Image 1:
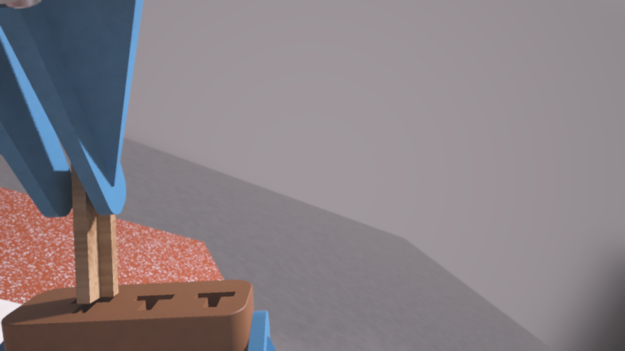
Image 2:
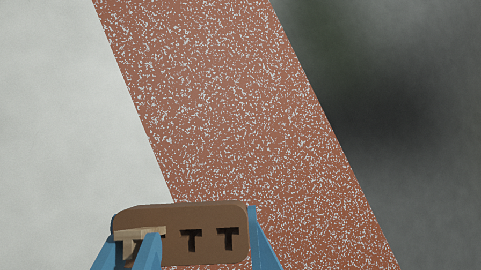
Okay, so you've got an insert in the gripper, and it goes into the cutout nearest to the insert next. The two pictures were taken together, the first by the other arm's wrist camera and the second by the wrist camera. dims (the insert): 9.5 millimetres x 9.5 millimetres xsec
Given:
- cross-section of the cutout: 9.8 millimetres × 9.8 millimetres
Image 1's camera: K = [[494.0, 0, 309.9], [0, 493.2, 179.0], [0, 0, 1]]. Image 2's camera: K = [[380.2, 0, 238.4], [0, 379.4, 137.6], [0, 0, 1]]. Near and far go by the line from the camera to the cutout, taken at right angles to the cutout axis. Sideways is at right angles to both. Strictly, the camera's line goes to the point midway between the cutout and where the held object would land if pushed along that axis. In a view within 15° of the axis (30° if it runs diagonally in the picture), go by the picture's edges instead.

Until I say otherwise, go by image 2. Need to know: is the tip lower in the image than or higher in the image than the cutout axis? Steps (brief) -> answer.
Tip at (154, 238), cutout at (154, 242)
Gap along the axis ≈ 0.8 mm
Pushed straight in, it lands at (155, 237)
Its miss has a component of 4.8 px up in the image
Scale that way ≈ 2.39 px/mm
Offset = 4.8 / 2.39 = 2.0 mm
So: higher
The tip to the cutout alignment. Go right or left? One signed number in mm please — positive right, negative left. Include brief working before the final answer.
Tip at (154, 238), cutout at (154, 242)
Gap along the axis ≈ 0.8 mm
Pushed straight in, it lands at (155, 237)
Its miss has a component of 0.9 px right
Scale that way ≈ 2.33 px/mm
Offset = 0.9 / 2.33 = 0.4 mm
So: -0.4
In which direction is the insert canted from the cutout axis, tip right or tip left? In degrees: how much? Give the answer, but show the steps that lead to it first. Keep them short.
Tip at (154, 238)
30 mm back along its center line: (131, 244)
If it were straight, that would be at (131, 255)
The difference has a component of 0.4 px right
At about 2.86 px/mm, that's 0.4 / 2.86 = 0.1 mm
Its back end leans asin(0.1 / 30) = 0° that way
So: 0°
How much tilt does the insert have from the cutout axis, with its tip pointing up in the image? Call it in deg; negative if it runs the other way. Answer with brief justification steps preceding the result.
Tip at (154, 238)
30 mm back along its center line: (131, 244)
If it were straight, that would be at (131, 255)
The difference has a component of 11.0 px up in the image
At about 2.95 px/mm, that's 11.0 / 2.95 = 3.7 mm
Its back end leans asin(3.7 / 30) = 7° that way, so its tip points down in the image
So: -7
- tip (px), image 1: (92, 299)
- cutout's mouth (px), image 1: (87, 305)
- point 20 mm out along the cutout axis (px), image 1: (78, 226)
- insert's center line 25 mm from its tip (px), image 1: (88, 200)
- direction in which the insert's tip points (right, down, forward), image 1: [0.04, 1.00, 0.01]
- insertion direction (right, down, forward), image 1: [0.05, 0.99, 0.14]
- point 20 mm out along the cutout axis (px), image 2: (139, 253)
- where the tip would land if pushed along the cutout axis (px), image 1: (92, 302)
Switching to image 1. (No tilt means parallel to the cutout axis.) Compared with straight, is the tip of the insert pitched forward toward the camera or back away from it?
The tip is pitched forward toward the camera.
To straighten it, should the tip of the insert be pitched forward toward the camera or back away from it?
The tip should be pitched back away from the camera.
